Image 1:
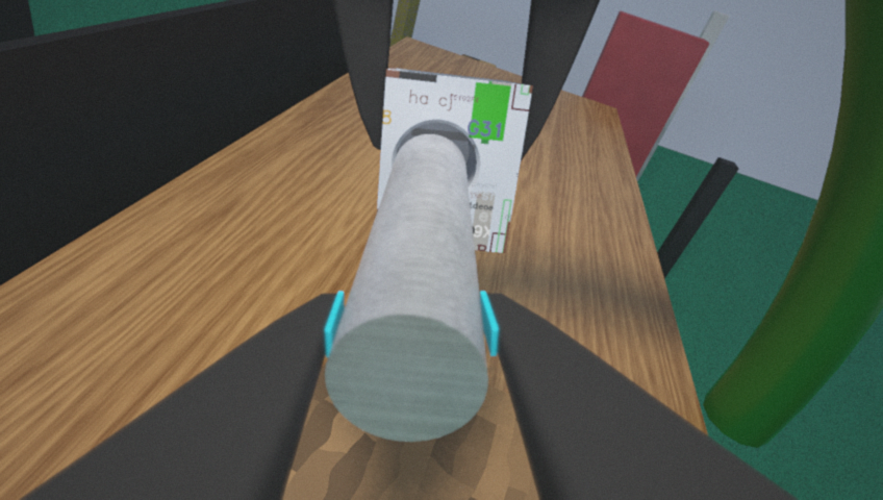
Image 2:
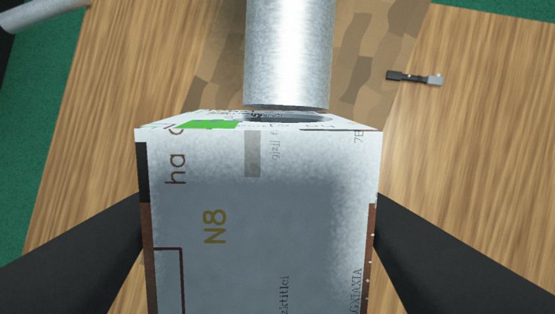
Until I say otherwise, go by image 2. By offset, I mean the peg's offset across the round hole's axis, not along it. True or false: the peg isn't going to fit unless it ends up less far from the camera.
True

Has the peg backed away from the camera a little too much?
Yes

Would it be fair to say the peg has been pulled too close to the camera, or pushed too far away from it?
pushed

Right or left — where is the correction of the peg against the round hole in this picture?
Left

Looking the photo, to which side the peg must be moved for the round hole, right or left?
Left

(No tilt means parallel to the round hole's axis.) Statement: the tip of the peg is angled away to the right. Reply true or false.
false

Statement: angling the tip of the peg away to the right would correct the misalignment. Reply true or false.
true

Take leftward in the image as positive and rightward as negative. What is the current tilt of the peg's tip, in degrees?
2°

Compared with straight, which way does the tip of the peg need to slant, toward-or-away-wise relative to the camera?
Away from the camera

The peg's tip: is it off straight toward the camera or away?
Toward, by 6°.

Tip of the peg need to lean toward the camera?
No
